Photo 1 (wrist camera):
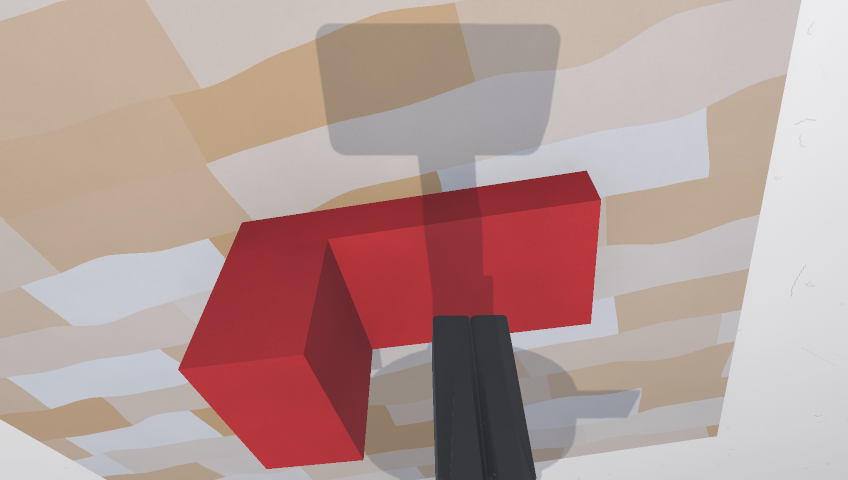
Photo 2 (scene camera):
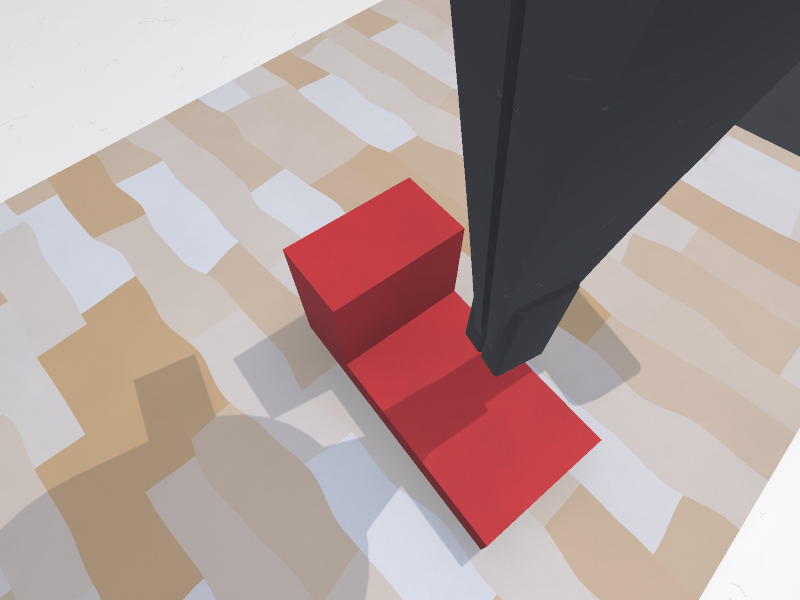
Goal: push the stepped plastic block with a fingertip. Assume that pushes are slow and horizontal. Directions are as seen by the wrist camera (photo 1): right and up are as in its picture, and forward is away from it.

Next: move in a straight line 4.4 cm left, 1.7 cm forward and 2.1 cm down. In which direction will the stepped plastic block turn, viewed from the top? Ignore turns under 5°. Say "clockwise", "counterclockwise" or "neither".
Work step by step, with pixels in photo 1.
The push goes from [467, 337] to [312, 397].
In photo 1, it goes mostly left.
The center of mass is at [371, 308]. Projected to the push's height, it's at [364, 377].
The push's line passes through the center of mass.
Pushing left, through the center of mass, slides it with almost no turn.
Answer: neither
